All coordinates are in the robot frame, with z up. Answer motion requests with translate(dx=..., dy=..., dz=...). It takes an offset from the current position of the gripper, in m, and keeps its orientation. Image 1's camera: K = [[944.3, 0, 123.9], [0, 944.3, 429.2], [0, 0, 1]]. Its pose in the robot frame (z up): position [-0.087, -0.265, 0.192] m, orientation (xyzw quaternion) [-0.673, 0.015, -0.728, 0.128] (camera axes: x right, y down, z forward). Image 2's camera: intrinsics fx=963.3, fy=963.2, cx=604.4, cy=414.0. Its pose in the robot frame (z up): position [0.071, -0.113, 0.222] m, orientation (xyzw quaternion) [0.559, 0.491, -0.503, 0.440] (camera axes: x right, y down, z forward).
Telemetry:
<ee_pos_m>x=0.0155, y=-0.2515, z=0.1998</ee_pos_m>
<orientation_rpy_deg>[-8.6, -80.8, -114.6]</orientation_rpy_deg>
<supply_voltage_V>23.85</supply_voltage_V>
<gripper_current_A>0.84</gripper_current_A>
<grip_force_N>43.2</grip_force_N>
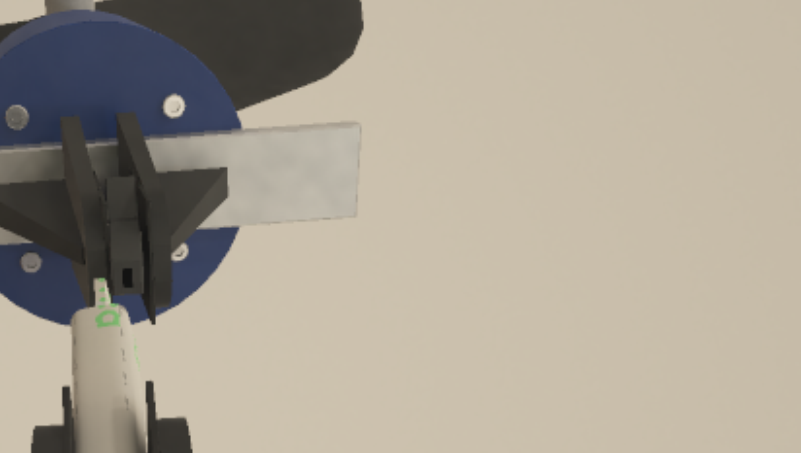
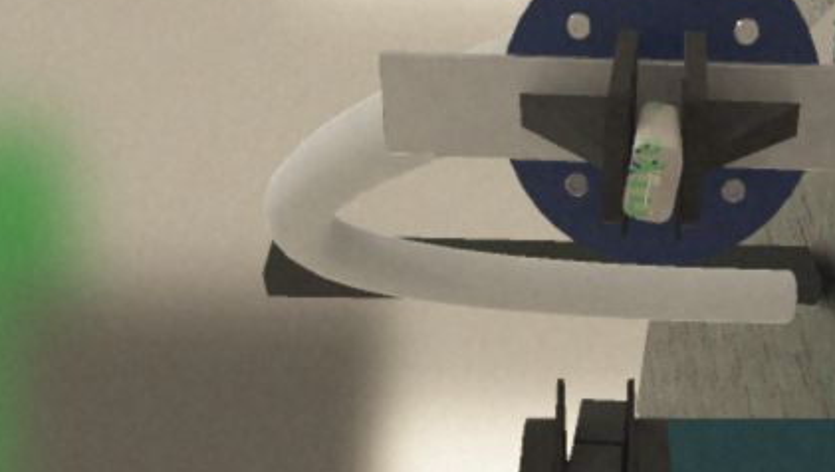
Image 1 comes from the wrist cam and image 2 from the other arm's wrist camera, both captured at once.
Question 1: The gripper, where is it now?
x=0.0155, y=-0.2515, z=0.1998
